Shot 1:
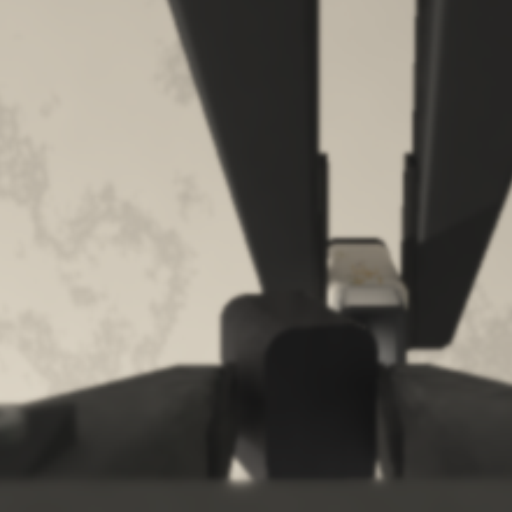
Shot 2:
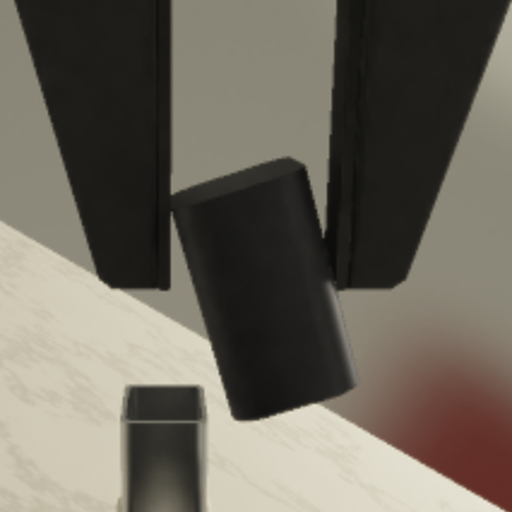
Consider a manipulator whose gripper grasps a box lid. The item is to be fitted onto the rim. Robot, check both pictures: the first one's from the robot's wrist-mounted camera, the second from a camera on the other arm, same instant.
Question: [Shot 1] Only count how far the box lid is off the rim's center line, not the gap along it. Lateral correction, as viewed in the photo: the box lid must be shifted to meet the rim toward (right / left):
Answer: Right
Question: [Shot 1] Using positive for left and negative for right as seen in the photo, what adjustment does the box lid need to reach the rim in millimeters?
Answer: -15.4 mm
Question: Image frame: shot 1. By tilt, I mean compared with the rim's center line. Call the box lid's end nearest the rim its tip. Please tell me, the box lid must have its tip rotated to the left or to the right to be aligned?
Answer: To the right.
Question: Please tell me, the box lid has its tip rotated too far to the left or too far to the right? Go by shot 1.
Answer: Too far to the left.
